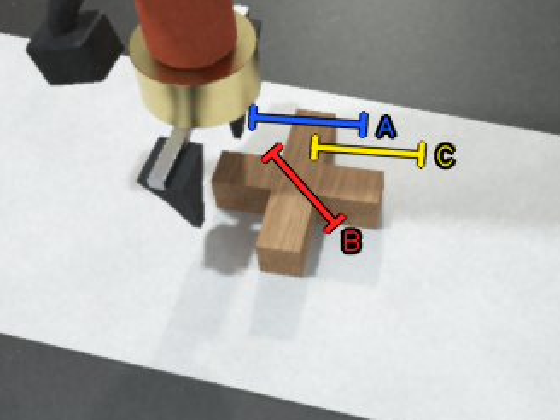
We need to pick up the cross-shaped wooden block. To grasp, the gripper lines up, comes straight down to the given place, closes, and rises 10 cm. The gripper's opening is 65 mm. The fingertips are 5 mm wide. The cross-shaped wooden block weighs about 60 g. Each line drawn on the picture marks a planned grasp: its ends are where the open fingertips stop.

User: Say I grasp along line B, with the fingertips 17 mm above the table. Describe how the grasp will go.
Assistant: It's held firmly, and lifts cleanly.
